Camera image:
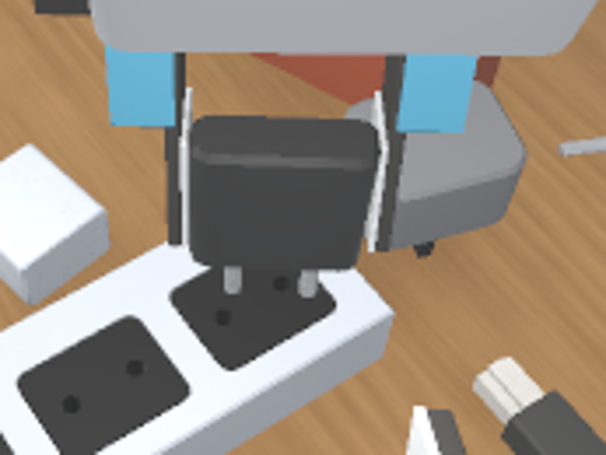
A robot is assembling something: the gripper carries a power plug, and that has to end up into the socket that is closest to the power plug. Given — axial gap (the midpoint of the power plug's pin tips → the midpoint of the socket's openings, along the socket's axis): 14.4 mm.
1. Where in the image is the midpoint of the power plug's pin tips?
[269, 289]
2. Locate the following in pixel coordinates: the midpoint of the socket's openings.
[252, 300]
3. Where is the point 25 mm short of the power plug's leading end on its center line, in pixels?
[275, 232]
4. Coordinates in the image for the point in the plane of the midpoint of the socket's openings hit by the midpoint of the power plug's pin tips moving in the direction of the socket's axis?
[266, 319]
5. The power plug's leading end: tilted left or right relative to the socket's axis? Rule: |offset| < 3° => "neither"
neither
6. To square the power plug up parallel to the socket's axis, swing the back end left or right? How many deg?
0°
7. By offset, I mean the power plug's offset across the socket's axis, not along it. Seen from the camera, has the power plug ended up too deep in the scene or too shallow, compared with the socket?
Too shallow
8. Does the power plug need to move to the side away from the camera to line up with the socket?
Yes
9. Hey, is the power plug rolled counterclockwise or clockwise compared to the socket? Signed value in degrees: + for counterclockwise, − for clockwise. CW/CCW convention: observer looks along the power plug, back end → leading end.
-36
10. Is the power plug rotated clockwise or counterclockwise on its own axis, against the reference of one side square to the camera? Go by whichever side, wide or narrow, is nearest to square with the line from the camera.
Counterclockwise
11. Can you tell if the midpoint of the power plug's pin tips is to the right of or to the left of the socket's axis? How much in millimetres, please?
4 mm right
